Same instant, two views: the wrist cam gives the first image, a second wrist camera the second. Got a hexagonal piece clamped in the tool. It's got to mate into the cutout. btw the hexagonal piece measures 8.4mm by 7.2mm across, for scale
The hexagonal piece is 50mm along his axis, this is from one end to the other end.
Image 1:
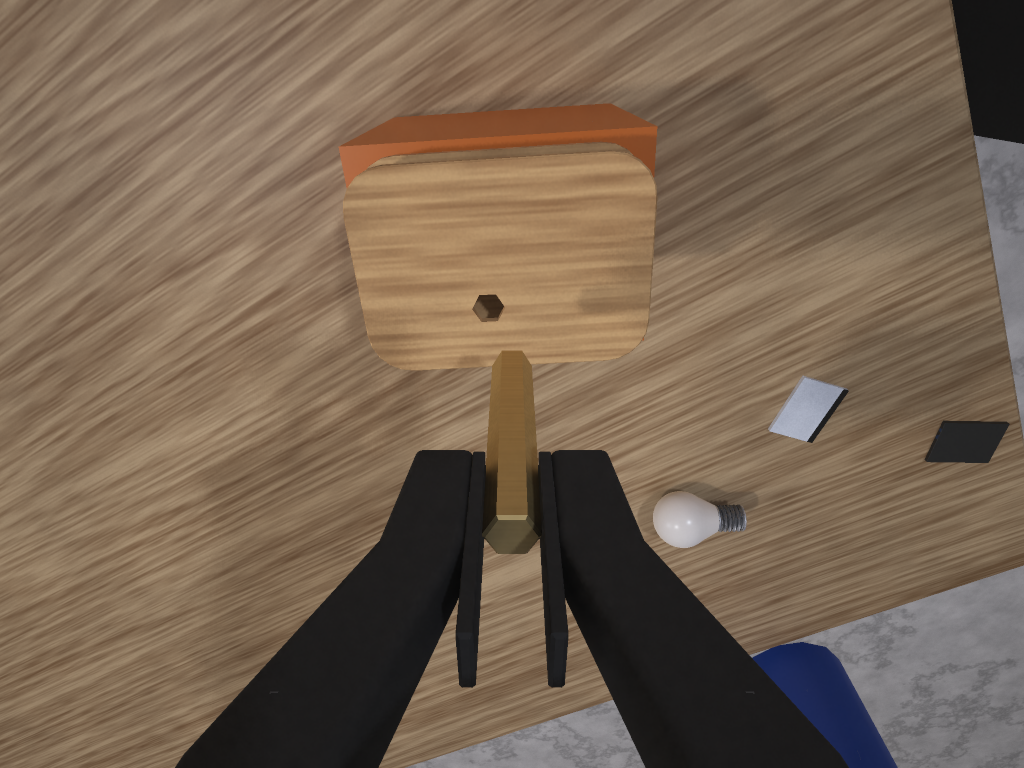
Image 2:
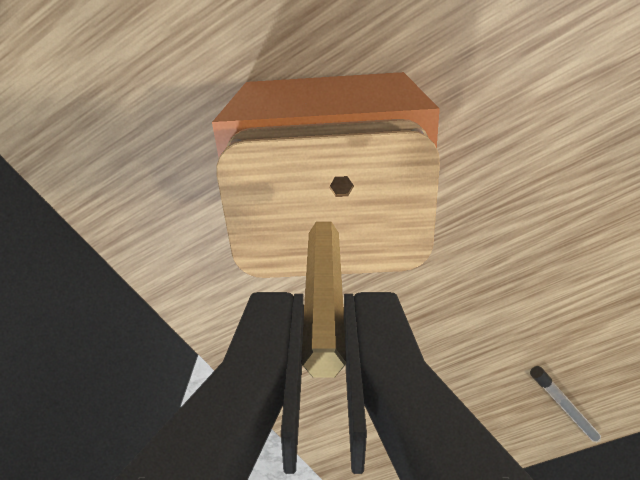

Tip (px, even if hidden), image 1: (511, 364)
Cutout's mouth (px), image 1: (488, 308)
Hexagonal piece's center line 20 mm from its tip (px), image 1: (511, 416)
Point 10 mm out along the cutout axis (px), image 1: (487, 324)
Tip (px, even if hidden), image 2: (323, 232)
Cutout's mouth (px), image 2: (341, 186)
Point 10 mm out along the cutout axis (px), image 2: (342, 198)
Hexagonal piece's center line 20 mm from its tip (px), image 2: (323, 272)
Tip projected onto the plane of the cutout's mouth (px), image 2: (323, 187)
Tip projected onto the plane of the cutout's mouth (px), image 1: (511, 307)

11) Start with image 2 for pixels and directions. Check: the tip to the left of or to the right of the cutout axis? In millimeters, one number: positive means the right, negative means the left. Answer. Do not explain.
-6.1

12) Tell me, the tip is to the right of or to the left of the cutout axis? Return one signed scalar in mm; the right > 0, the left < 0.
-6.1

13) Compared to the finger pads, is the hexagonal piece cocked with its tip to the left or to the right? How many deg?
0°

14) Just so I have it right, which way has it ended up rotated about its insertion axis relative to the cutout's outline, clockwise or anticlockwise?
Clockwise

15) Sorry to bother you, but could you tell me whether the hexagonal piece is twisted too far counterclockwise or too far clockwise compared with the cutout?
Clockwise
